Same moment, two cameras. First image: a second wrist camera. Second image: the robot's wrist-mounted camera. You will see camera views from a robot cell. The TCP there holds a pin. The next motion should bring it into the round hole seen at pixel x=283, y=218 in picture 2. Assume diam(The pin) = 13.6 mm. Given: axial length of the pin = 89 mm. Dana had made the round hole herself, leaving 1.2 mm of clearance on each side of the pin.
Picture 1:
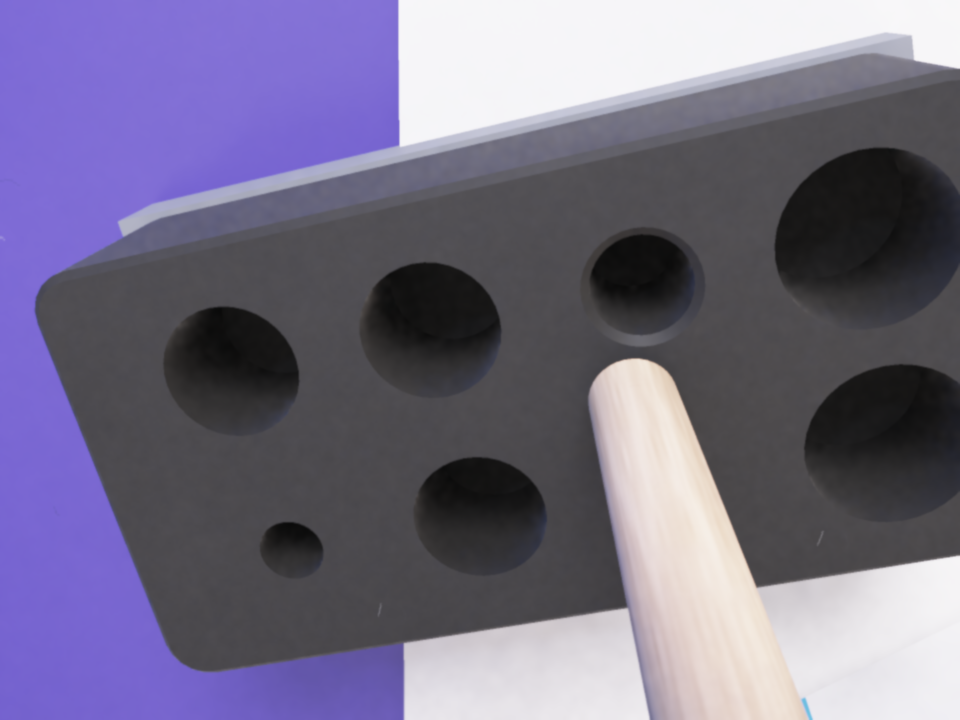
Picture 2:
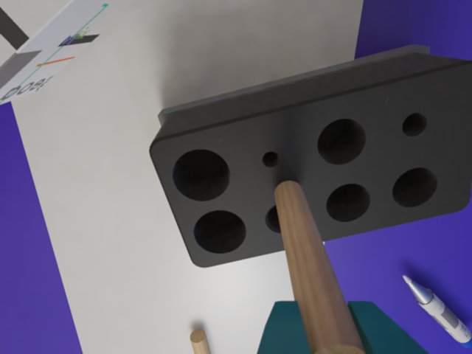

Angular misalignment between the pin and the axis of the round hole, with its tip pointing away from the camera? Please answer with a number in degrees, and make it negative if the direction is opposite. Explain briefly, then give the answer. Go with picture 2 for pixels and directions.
Tip at (288, 193)
50 mm back along its center line: (307, 258)
If it were straight, that would be at (315, 264)
The difference has a component of 7.6 px towards the camera
At about 2.3 px/mm, that's 7.6 / 2.3 = 3.3 mm
Its tail end leans asin(3.3 / 50) = 4° that way, so its tip points away from the camera
Answer: 4

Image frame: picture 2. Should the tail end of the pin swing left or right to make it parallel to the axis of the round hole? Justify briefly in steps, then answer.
Tip at (288, 193)
50 mm back along its center line: (307, 258)
If it were straight, that would be at (315, 264)
The difference has a component of 6.5 px left
At about 3.01 px/mm, that's 6.5 / 3.01 = 2.2 mm
Its tail end leans asin(2.2 / 50) = 3° that way, so its tip points right
Answer: Right

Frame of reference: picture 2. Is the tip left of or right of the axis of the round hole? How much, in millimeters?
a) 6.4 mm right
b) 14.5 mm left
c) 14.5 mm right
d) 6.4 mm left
a

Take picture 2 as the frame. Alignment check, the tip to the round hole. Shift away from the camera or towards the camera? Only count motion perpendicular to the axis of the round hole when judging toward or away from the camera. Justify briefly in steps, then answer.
Picture 2: tip at (288, 193), round hole at (283, 218)
Picture 1: tip at (632, 400), round hole at (642, 288)
Let g be the gap along the axis, d the offset away from picture 2's camera, and s the offset to the right in picture 2
s ≈ 6.4 mm
In picture 2 it looks -10.3 mm out along the axis: 0.56 g + 0.83 d - 0.03 s = -10.3
In picture 1 it looks 16.1 mm out along the axis: 0.28 g - 0.96 d + 0.04 s = 16.1
Solving: g = 4.5 mm, d = -15.2 mm
Answer: Away
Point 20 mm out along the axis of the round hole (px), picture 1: (653, 329)
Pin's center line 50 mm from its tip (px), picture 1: (690, 598)
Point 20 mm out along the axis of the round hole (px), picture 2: (290, 242)
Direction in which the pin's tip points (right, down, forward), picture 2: [0.02, -0.39, 0.92]
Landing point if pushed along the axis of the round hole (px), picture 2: (287, 189)
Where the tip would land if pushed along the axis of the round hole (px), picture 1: (630, 389)

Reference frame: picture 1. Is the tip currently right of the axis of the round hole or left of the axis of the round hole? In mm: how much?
Left, 4.8 mm

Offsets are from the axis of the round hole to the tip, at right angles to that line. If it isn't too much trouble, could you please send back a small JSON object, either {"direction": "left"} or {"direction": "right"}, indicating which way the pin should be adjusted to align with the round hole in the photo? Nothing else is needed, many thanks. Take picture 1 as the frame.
{"direction": "right"}
